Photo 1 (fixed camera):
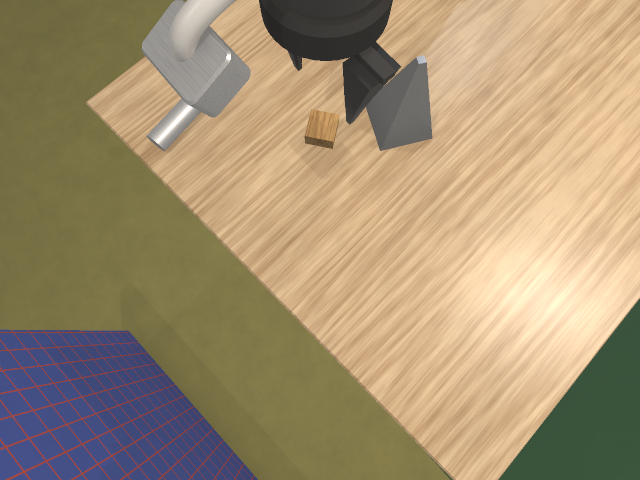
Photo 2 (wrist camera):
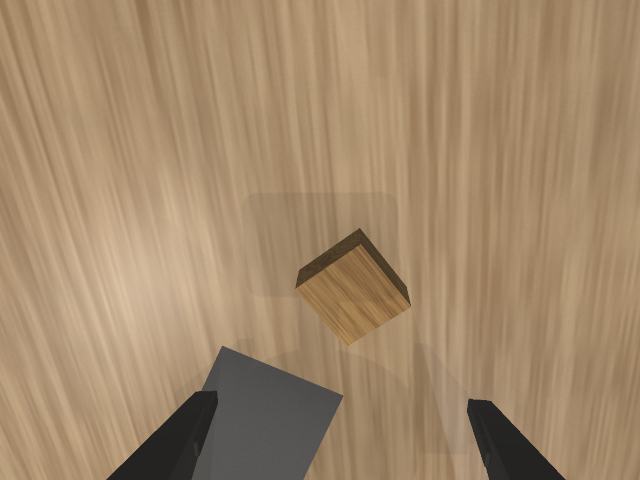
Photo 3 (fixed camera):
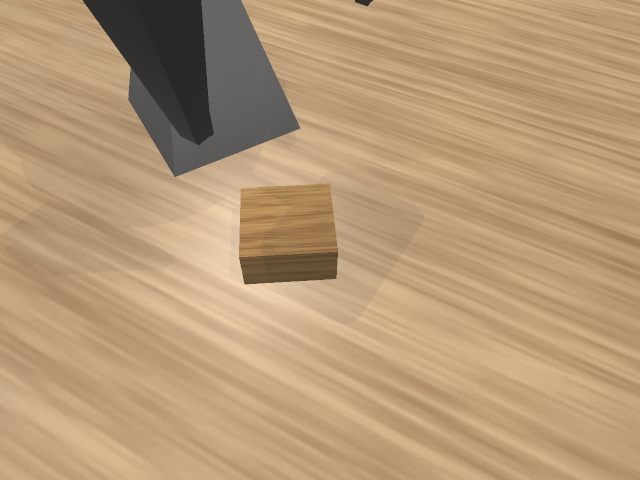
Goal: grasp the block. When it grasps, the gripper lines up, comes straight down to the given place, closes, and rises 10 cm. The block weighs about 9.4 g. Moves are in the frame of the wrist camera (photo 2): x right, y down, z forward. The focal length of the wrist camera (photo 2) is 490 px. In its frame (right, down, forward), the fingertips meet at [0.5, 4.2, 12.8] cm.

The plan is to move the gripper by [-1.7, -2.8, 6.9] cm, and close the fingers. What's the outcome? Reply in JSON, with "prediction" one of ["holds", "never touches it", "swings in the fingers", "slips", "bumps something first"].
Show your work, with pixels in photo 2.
Open fingertips: [210, 273] and [371, 276]
Their height above the table: 0.2 cm
Way in: a finger hits the block at [374, 288].
Answer: {"prediction": "bumps something first"}

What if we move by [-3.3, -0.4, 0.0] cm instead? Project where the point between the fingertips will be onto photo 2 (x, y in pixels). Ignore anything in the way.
[214, 384]

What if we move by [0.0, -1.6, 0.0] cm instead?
[341, 337]

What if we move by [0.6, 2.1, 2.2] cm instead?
[357, 445]

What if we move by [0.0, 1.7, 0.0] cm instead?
[341, 464]

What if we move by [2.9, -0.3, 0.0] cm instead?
[452, 387]

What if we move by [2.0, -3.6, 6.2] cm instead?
[386, 254]

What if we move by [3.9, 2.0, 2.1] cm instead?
[465, 443]
